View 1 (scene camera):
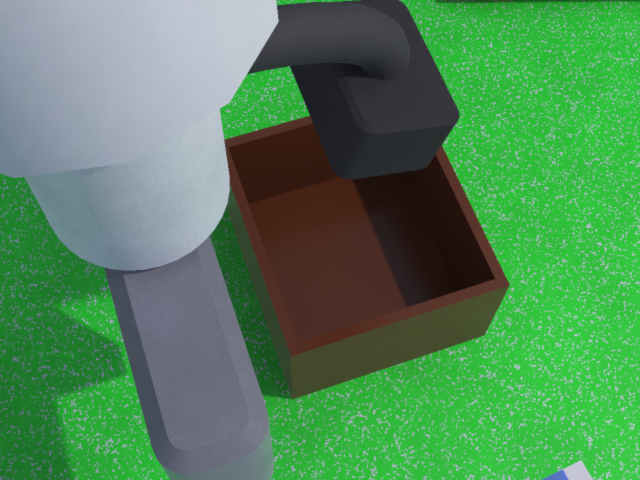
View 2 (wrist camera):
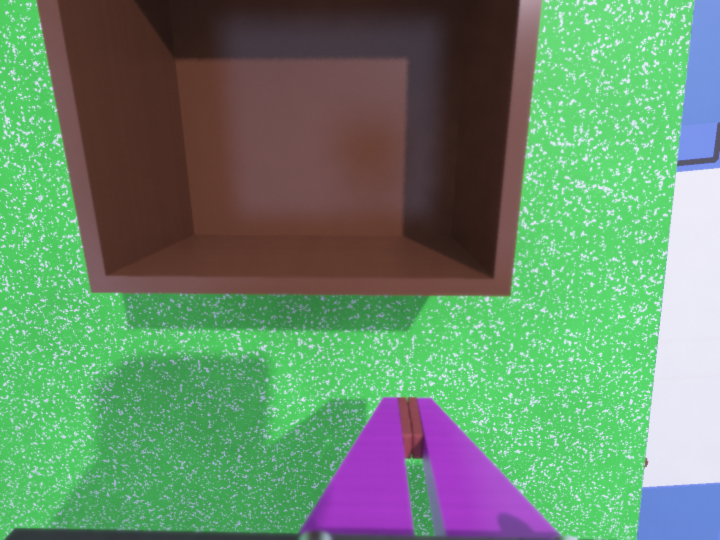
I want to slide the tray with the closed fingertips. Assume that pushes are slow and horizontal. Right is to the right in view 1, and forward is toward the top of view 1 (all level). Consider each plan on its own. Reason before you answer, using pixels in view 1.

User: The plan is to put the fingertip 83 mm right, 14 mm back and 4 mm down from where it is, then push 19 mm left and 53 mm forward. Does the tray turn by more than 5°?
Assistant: Center of mass: [353, 247]
Path: [419, 378] to [363, 243]
The line of the push goes through the center of mass.
That leaves almost no lever to turn it.
Answer: No

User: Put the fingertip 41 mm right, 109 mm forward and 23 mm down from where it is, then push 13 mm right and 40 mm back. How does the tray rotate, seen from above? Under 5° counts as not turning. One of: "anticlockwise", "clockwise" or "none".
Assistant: Center of mass: [353, 247]
Path: [303, 120] to [333, 200]
Looking along the push, its line passes 1 mm right of the center of mass.
That leaves almost no lever to turn it.
Answer: none

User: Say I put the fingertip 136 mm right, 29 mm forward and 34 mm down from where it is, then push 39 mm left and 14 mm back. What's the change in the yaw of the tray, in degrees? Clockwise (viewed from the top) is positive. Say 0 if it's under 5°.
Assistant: Center of mass: [353, 247]
Path: [533, 301] to [441, 331]
Looking along the push, its line passes 43 mm left of the center of mass.
Pushing on the left turns it clockwise.
Answer: 13
